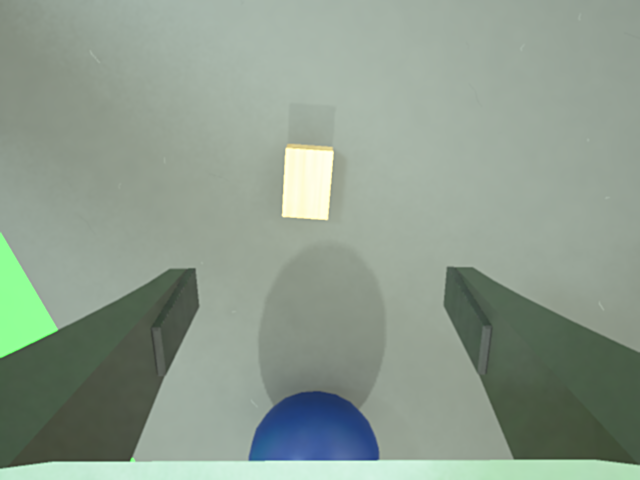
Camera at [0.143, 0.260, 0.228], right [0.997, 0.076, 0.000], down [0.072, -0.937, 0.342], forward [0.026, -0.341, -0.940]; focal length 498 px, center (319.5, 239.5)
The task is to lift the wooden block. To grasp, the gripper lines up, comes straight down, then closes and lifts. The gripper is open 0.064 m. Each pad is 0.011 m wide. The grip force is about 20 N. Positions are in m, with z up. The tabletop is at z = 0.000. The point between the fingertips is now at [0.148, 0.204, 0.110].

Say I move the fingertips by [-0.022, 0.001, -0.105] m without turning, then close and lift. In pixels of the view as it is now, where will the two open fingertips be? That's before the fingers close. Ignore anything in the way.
[202, 182] and [343, 182]

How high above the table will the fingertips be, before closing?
0.005 m

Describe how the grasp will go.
It's held firmly, and lifts cleanly.

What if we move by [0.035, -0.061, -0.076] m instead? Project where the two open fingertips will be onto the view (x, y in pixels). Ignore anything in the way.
[316, 341] and [460, 340]

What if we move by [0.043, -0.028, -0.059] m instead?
[343, 294] and [506, 293]
